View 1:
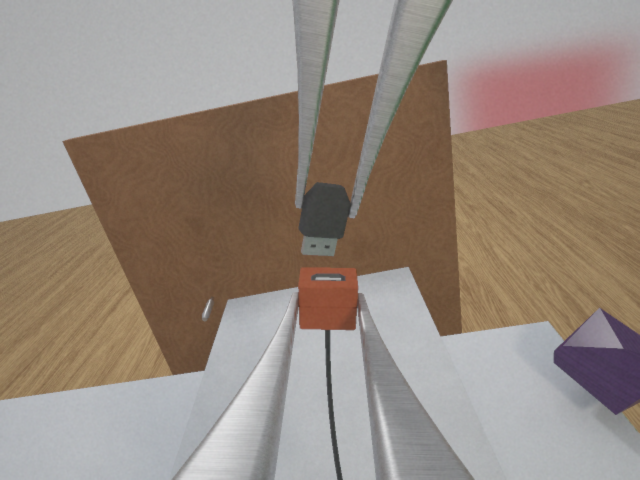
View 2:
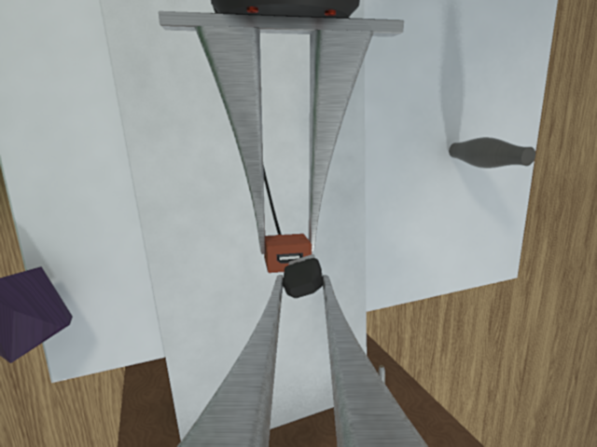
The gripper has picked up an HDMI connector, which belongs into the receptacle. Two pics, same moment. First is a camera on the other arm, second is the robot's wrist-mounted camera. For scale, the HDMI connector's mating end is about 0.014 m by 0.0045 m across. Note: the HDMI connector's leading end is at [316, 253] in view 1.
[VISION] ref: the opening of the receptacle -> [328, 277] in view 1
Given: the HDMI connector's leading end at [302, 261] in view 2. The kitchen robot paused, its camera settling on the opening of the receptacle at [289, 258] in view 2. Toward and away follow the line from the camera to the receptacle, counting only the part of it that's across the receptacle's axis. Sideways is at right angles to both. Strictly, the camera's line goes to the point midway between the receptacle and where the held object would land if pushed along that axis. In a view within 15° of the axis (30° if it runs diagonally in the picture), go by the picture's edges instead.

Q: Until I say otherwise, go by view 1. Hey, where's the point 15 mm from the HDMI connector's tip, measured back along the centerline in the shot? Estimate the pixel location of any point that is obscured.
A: [323, 220]
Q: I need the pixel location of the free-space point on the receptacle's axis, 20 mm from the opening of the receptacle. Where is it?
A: [329, 237]
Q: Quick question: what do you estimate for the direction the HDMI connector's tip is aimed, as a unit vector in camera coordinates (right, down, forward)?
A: [-0.19, 0.92, 0.34]
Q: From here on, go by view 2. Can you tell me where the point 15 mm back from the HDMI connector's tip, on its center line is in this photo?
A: [302, 275]
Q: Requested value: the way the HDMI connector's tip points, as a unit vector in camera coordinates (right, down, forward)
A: [0.01, -0.36, 0.93]
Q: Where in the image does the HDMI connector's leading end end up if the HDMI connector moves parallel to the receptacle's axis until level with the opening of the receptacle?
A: [298, 253]
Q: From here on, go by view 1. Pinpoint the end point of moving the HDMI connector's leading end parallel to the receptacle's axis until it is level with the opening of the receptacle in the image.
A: [316, 279]
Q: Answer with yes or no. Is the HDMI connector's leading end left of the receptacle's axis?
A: Yes
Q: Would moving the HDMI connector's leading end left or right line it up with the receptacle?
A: Right
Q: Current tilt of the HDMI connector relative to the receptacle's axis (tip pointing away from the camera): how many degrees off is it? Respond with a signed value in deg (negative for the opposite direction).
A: -8.4
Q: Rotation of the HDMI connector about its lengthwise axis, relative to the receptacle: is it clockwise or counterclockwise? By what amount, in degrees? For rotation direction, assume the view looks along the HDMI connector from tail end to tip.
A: 19.0° counterclockwise
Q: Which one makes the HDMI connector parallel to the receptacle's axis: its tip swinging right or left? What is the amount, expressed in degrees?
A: 10.5° right
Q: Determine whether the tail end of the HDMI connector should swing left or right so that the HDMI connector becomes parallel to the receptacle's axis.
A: Left
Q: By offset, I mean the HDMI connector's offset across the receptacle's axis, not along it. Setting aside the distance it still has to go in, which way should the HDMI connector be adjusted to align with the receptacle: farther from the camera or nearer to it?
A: Farther
